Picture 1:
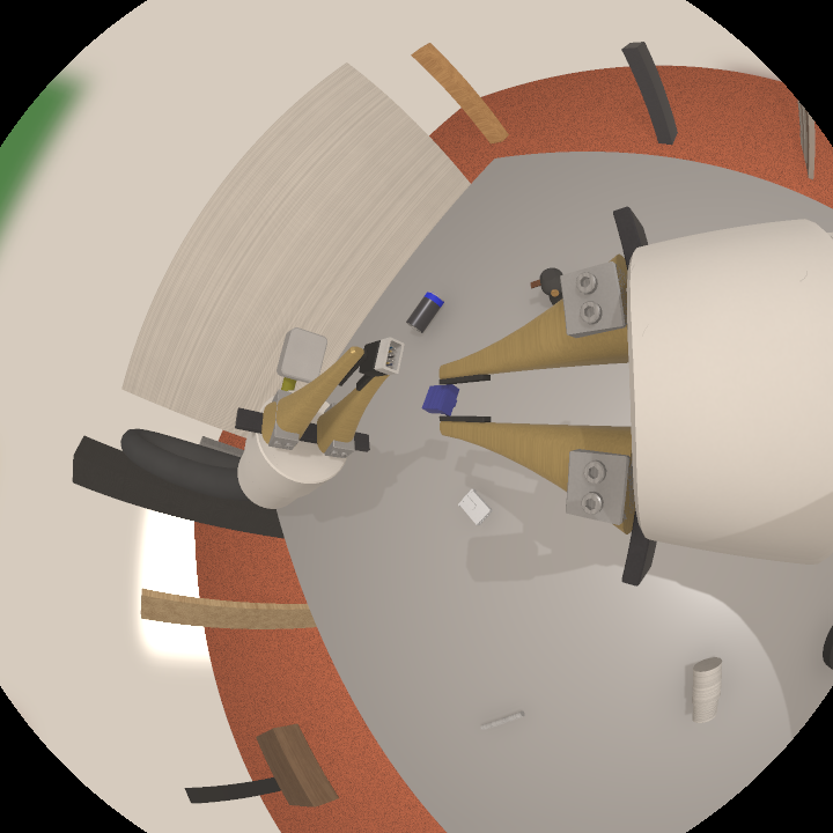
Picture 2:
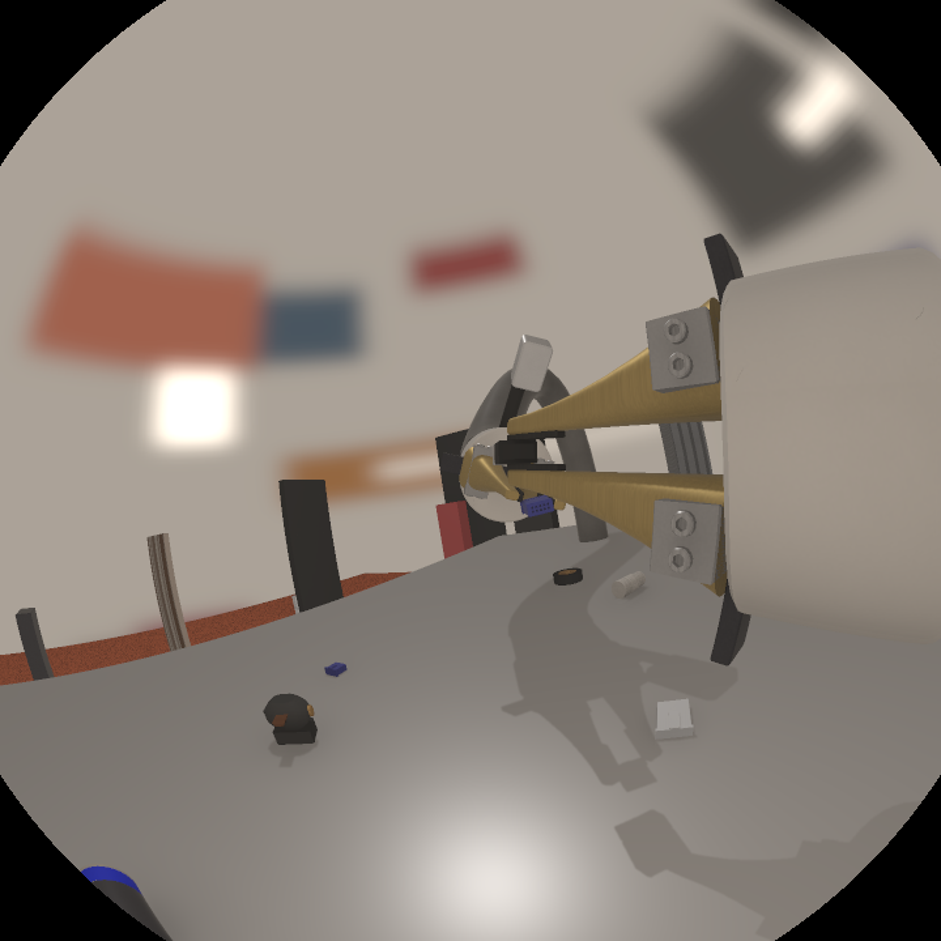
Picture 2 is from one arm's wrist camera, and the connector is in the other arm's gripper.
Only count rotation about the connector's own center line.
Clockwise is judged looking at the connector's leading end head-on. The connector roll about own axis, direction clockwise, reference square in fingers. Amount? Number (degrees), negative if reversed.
-25
